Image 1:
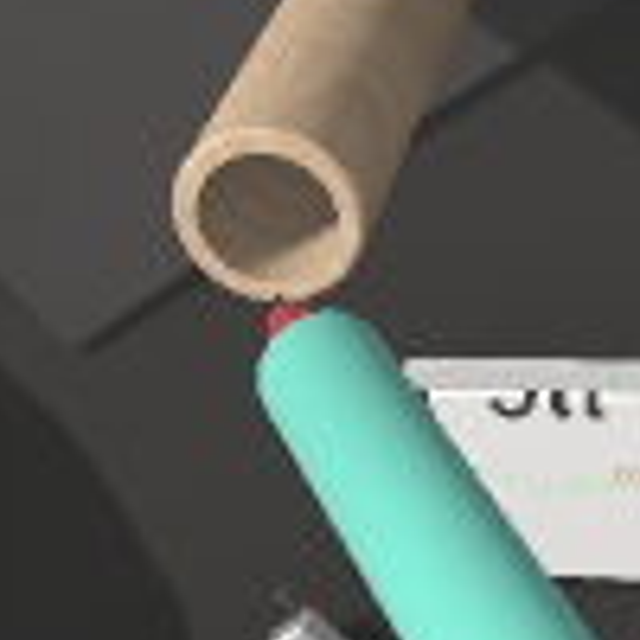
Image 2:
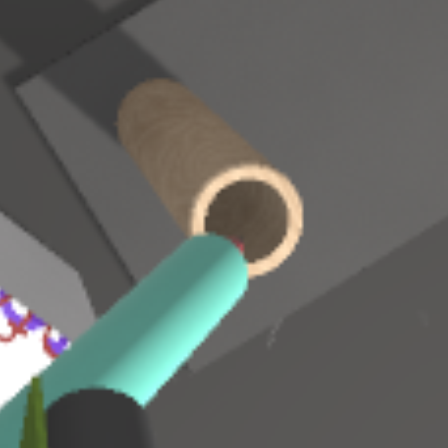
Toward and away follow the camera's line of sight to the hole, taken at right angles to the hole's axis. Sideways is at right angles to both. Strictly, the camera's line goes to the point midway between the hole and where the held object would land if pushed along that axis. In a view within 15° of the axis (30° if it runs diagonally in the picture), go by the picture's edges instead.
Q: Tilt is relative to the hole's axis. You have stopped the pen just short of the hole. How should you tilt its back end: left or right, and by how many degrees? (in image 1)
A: Left, 23°
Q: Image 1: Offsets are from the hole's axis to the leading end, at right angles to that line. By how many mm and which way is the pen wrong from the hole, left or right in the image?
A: 3.2 mm right
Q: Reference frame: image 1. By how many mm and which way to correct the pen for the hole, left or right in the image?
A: 3.2 mm left
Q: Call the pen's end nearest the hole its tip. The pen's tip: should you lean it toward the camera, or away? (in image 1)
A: toward
